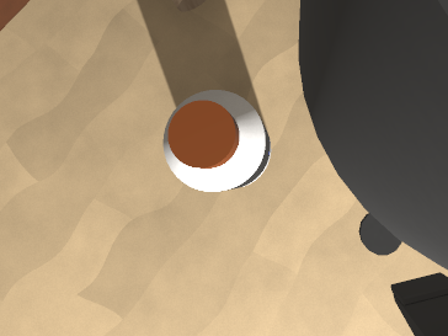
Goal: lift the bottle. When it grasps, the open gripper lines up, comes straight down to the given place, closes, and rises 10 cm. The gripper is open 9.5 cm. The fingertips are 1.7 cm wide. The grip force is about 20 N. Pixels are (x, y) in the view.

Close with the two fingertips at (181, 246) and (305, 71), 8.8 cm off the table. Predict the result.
It slips out of the fingers as they lift.
